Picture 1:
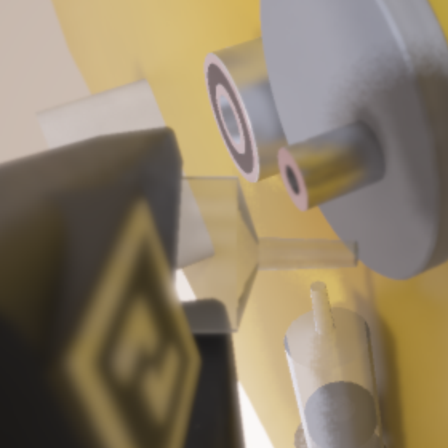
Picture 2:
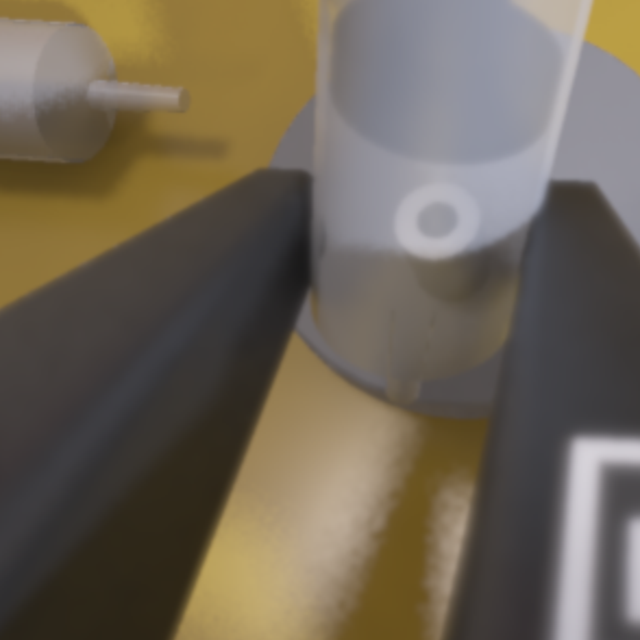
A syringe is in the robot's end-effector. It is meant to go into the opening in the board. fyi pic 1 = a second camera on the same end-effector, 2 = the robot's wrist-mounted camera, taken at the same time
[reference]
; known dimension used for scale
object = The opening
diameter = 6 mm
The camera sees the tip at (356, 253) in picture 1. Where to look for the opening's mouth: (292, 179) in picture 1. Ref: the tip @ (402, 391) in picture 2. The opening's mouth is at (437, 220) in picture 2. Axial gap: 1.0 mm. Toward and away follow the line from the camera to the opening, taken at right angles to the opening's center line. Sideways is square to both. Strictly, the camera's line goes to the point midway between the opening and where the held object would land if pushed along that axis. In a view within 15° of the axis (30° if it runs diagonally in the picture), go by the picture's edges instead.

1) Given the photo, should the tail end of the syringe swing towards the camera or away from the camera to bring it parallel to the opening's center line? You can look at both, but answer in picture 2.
Towards
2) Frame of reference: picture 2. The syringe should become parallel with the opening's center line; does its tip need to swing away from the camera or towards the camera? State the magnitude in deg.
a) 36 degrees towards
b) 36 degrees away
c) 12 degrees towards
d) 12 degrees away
d
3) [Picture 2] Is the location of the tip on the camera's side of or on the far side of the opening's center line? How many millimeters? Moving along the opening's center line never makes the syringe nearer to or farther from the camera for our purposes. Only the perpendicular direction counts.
21.4 mm to the camera's side
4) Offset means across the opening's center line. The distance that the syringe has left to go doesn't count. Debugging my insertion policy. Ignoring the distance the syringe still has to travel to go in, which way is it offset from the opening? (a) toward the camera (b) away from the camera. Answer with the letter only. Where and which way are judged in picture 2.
a
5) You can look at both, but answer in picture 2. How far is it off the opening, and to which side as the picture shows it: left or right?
13.7 mm to the left
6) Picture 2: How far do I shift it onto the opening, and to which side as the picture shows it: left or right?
13.7 mm to the right
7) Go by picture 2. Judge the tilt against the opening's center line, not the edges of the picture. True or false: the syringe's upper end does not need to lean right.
true
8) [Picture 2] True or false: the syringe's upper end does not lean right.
false
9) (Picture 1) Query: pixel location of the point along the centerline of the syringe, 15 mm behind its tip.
(257, 253)
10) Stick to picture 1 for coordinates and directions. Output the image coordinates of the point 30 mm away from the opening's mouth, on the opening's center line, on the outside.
(133, 240)
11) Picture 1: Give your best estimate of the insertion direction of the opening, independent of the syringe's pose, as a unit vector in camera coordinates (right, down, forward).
[0.89, -0.36, 0.28]
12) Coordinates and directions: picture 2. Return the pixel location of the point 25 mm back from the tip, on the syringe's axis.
(421, 257)
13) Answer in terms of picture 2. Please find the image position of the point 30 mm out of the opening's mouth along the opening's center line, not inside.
(395, 101)
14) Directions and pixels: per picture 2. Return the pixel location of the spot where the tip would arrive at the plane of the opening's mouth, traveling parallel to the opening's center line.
(404, 393)
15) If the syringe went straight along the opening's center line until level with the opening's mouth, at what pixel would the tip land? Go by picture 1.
(361, 251)
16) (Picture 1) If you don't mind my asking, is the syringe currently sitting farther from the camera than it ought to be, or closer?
closer
